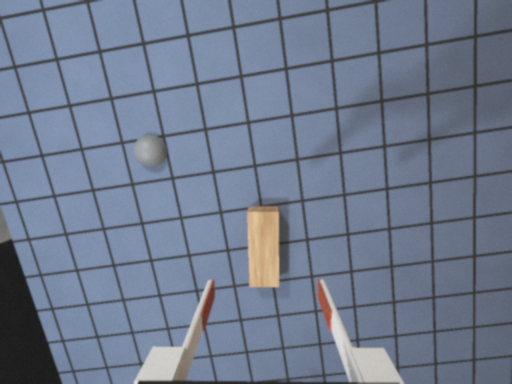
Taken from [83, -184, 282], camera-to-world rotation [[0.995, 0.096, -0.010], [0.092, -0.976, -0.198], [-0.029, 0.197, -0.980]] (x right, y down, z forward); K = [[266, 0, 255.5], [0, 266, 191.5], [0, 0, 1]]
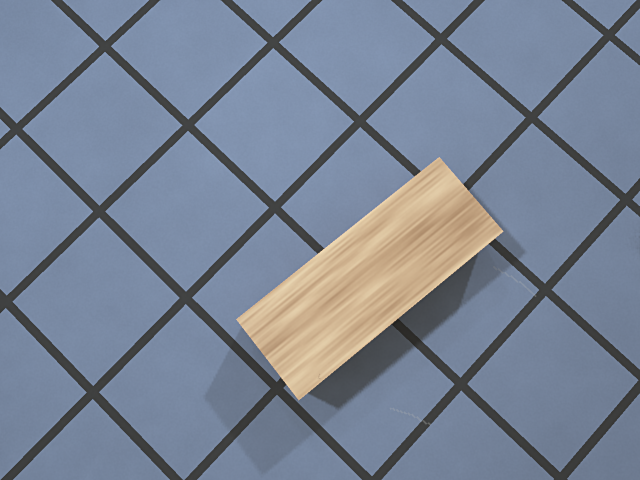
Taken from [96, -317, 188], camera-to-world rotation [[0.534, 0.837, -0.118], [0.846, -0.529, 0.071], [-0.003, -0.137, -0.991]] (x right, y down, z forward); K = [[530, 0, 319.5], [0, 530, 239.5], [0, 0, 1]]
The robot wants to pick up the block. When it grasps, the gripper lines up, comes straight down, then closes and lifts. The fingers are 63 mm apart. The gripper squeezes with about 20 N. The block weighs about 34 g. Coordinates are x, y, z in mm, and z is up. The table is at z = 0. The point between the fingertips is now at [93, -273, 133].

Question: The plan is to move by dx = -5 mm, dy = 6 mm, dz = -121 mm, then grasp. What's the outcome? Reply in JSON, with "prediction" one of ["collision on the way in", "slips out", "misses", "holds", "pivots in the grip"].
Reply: {"prediction": "holds"}

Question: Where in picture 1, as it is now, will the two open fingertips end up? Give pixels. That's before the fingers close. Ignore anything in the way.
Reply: [230, 219] and [290, 218]
